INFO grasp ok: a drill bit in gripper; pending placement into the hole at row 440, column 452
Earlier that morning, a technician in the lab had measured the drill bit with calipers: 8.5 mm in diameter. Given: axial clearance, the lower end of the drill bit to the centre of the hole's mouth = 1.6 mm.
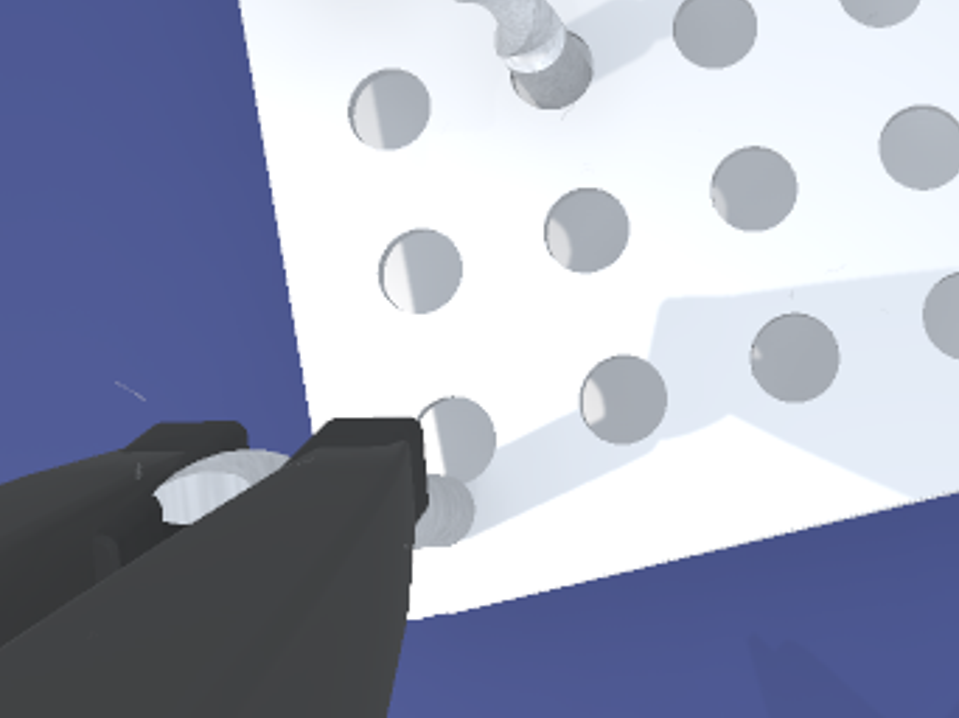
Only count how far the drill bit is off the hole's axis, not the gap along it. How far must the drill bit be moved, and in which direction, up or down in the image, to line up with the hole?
8.4 mm up
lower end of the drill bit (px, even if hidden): [441, 511]
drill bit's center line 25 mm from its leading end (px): [381, 508]
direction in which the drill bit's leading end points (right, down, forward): [0.10, 0.22, 0.97]
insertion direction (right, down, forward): [0.09, 0.22, 0.97]
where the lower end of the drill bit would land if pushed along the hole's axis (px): [444, 511]
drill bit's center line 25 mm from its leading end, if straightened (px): [382, 508]
